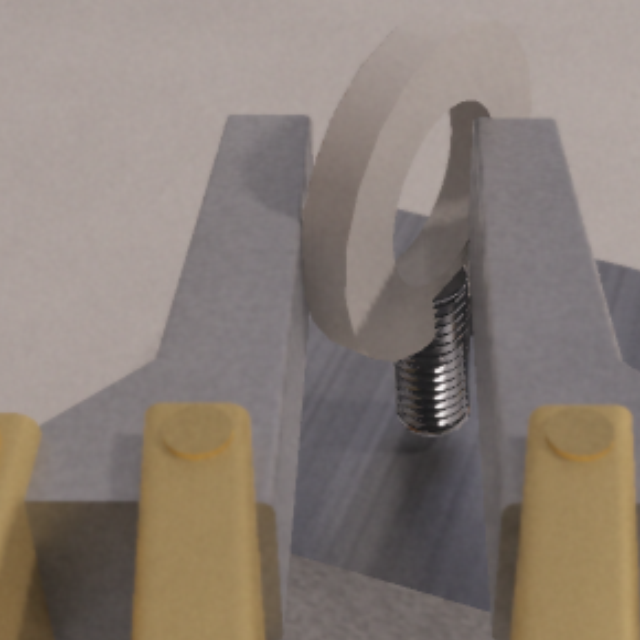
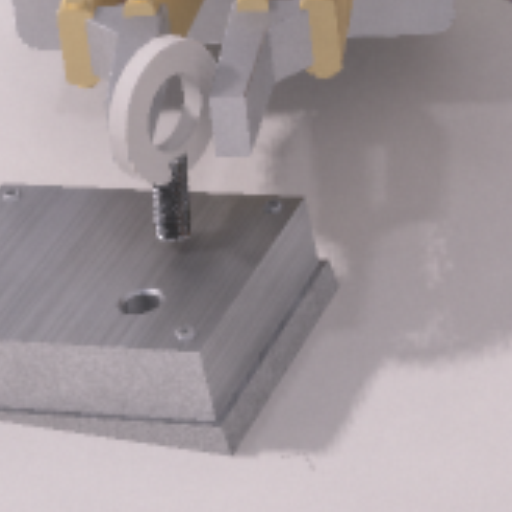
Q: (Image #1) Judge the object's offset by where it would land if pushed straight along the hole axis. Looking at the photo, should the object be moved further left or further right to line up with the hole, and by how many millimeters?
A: Further right, 2.4 mm
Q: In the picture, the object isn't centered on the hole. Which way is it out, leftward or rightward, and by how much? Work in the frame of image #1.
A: Leftward, 2.4 mm
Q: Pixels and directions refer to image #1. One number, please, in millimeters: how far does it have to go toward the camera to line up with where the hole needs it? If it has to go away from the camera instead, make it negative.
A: -21.8 mm
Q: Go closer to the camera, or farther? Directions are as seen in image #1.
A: Farther.
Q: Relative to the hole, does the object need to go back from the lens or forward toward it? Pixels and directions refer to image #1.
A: Back from the lens, 21.8 mm.
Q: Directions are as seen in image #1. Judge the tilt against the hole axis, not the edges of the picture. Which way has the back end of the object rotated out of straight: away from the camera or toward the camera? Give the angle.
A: Toward the camera, 6.3°
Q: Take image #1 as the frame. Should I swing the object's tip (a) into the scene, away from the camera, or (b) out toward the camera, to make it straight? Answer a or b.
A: b
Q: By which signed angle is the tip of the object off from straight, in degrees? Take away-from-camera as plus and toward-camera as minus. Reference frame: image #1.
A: +6.3°
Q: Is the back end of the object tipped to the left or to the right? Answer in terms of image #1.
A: left
